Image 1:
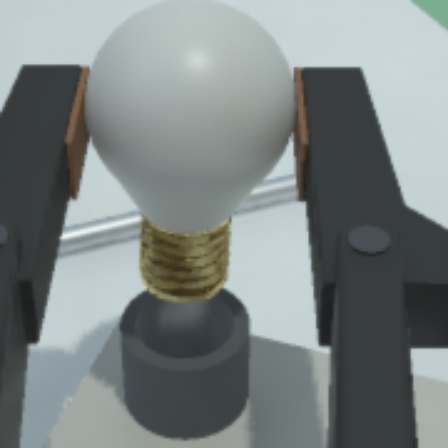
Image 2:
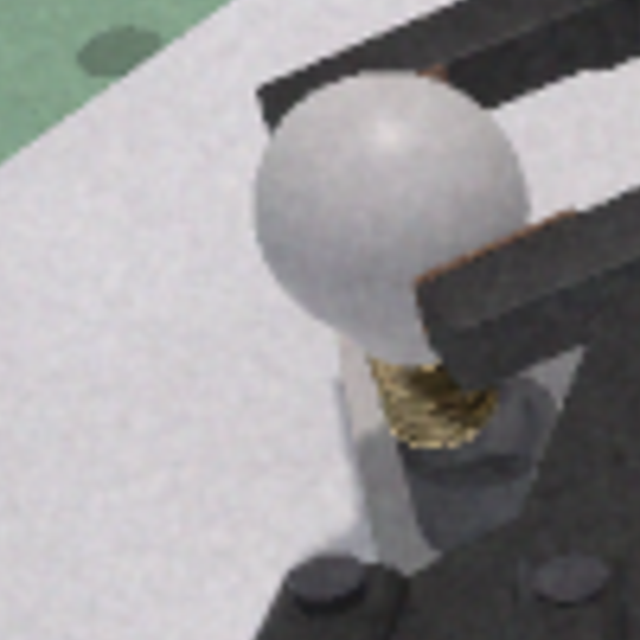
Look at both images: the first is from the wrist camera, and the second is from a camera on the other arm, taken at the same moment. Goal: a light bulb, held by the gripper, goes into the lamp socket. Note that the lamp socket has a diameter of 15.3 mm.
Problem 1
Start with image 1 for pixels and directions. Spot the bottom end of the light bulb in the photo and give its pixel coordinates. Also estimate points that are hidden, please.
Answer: [183, 274]

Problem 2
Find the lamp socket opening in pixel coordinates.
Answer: [185, 322]

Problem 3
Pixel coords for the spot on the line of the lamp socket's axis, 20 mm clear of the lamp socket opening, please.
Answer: [182, 221]

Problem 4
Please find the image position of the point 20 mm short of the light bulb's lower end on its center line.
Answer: [187, 170]

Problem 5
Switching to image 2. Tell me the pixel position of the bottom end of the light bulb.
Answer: [443, 408]

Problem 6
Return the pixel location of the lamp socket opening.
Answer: [478, 427]

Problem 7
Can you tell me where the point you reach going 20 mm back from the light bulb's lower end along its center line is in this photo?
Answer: [412, 285]

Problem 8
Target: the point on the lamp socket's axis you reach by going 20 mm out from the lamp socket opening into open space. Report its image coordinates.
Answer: [453, 314]

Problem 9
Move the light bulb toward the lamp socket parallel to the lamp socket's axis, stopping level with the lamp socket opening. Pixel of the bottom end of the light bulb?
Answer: [451, 442]

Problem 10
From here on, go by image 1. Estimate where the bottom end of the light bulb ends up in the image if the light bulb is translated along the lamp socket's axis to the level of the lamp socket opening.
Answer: [184, 305]

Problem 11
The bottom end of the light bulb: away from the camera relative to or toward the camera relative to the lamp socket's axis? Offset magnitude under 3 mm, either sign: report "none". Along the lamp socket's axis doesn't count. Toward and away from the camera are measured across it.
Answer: Away

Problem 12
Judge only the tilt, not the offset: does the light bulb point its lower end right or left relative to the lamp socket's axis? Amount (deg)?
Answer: 2.7° left

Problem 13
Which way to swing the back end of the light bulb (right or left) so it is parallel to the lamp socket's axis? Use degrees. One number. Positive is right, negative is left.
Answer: -2.7

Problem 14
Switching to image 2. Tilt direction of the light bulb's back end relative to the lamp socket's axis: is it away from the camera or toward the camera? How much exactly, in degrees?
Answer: 2.7° away
